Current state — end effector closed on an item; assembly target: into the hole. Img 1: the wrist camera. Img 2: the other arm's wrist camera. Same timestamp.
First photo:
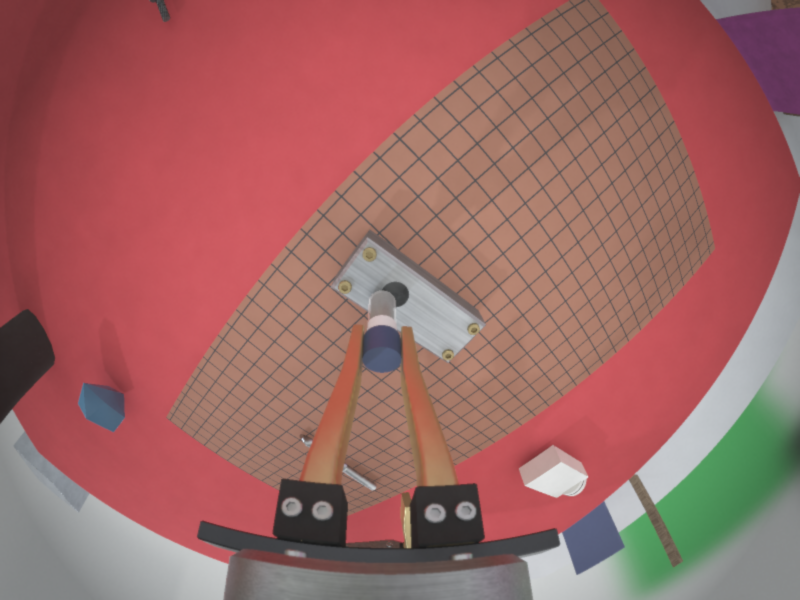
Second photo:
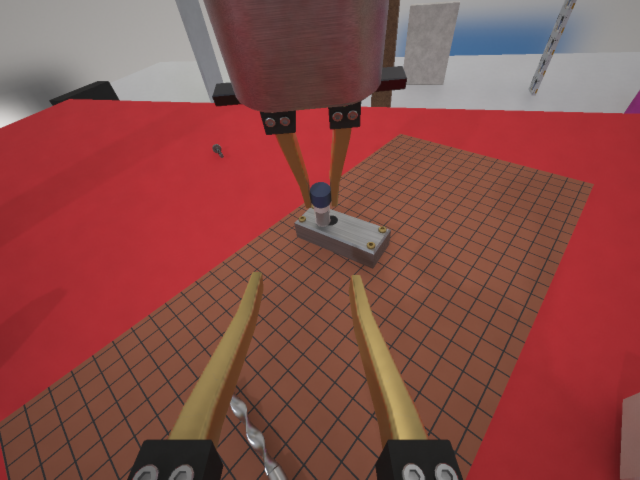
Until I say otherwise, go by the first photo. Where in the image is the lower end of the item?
(382, 300)
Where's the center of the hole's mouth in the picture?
(395, 294)
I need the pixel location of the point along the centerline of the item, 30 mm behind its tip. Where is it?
(381, 343)
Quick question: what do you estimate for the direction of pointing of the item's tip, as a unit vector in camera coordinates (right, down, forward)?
[-0.04, -0.61, 0.79]
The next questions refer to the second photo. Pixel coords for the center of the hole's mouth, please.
(330, 220)
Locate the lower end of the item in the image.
(322, 221)
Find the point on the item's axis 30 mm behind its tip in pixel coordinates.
(321, 198)
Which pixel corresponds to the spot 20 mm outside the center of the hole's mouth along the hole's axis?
(328, 201)
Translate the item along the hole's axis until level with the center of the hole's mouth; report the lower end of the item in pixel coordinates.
(323, 222)
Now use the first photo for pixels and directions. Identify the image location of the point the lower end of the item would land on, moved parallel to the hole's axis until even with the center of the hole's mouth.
(382, 298)
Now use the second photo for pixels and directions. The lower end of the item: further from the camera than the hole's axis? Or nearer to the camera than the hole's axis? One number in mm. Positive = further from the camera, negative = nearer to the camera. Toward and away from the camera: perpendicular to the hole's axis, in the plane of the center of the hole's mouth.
-2.3
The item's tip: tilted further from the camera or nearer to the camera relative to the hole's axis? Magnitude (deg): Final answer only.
further, 12 degrees
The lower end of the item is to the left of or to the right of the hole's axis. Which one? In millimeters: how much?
left, 6.3 mm
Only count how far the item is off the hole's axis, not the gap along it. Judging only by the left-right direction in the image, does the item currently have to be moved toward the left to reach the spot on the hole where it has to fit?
No
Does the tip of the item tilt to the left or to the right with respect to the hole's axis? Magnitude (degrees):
left, 1 degree
